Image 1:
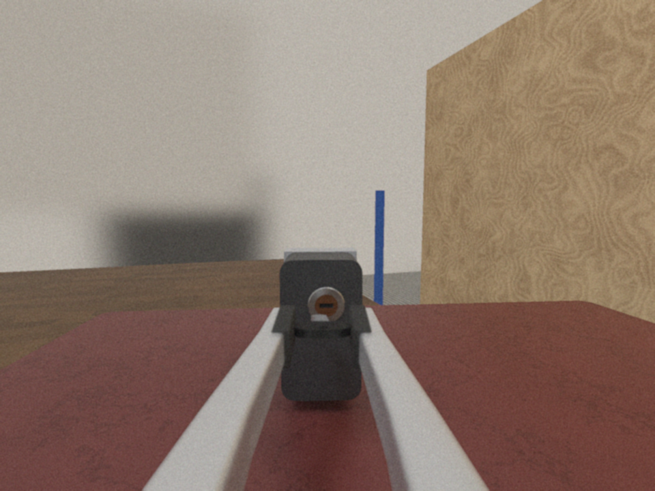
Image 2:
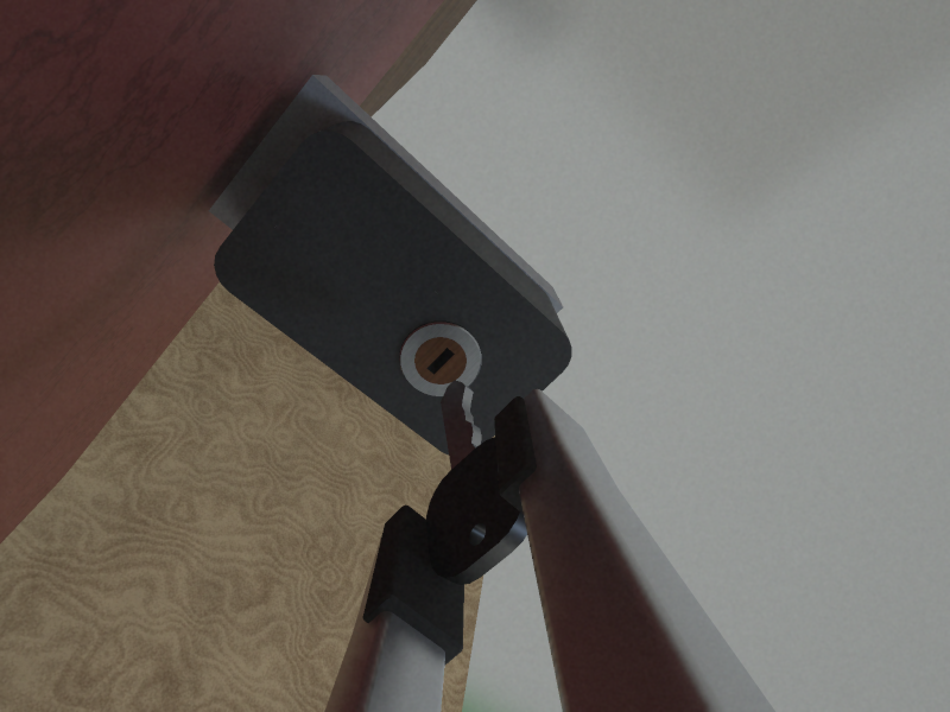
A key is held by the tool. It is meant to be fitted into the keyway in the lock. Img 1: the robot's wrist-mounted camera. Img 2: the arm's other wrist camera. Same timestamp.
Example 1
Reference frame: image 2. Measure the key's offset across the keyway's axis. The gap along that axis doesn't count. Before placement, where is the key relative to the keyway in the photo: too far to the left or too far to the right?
It's too far to the right.
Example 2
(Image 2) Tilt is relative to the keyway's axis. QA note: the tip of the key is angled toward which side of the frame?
Left
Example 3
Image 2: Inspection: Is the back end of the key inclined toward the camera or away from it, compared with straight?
The back end is inclined 8° away from the camera.
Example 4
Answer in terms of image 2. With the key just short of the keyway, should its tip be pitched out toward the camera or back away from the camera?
Back away from the camera
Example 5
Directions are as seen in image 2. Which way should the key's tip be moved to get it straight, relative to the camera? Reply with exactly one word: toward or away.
away
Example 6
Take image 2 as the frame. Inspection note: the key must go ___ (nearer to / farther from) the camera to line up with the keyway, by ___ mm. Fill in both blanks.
Farther from, 3.6 mm
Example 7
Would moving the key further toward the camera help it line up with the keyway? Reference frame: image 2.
No
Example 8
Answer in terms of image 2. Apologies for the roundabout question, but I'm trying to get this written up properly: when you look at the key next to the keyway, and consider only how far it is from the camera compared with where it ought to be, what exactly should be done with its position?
Move it farther from the camera
